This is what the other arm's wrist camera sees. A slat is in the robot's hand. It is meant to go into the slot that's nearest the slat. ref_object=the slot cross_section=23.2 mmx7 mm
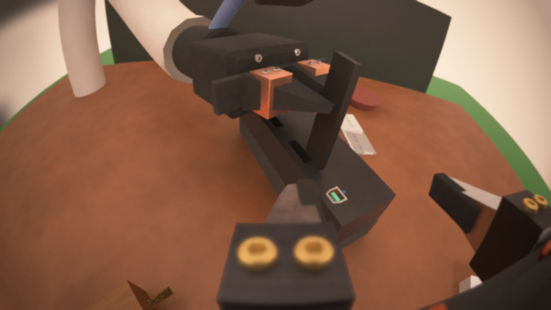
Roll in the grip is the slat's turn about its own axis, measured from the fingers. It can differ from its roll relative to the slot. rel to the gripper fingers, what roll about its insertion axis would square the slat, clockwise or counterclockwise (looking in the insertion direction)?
counterclockwise
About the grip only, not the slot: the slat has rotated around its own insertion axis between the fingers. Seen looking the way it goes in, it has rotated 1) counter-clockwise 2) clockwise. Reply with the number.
2
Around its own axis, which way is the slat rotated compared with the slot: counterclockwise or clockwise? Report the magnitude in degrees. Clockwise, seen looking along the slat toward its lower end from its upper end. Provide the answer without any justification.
Clockwise, 12.0°
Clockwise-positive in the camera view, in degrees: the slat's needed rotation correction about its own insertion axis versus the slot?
-12.0°
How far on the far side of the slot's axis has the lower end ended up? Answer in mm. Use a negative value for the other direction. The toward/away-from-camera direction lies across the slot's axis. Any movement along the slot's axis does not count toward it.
-7
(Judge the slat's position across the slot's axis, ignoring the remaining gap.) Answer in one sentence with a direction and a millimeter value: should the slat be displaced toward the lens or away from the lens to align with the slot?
It should be displaced 7 mm away from the lens.
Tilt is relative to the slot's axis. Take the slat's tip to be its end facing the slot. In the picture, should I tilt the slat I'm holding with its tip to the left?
No
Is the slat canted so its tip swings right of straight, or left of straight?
Left
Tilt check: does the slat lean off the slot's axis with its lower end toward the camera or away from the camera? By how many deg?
Toward, 3.5°
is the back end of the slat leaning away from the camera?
yes
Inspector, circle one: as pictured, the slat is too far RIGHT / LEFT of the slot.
Right
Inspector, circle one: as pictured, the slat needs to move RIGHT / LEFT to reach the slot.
Left
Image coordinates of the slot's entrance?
(300, 150)
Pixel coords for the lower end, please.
(314, 159)
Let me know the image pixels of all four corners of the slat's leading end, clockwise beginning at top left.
(305, 148), (311, 148), (323, 170), (317, 170)
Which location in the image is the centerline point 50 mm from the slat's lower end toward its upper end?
(338, 87)
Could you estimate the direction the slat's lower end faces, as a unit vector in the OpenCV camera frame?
[-0.16, 0.76, 0.63]
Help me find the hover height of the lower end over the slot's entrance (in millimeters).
2 mm
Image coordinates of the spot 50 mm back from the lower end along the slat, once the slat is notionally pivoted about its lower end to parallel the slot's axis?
(332, 88)
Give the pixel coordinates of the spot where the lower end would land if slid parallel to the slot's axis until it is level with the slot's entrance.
(313, 161)
